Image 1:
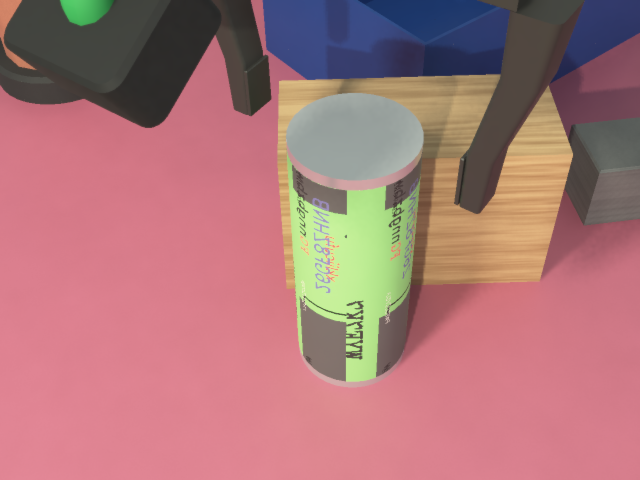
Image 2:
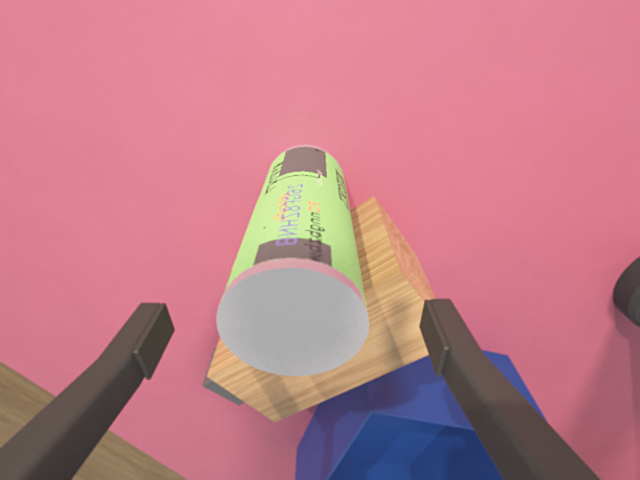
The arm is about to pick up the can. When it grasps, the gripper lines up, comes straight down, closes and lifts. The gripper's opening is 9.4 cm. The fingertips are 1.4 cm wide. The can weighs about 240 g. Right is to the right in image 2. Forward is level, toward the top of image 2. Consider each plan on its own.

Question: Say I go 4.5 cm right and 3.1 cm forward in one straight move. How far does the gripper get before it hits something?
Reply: About 2.7 cm

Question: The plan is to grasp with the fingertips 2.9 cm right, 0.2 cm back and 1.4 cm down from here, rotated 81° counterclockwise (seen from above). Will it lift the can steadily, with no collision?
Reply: No.

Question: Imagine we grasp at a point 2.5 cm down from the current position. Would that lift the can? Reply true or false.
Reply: true

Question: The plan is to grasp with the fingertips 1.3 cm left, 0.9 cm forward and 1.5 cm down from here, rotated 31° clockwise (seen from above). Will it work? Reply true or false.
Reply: true

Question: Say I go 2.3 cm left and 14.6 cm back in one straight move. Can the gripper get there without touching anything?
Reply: Yes.

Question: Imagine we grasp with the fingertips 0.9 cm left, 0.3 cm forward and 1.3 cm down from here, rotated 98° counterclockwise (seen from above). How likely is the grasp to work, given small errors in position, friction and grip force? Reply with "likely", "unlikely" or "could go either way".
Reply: likely
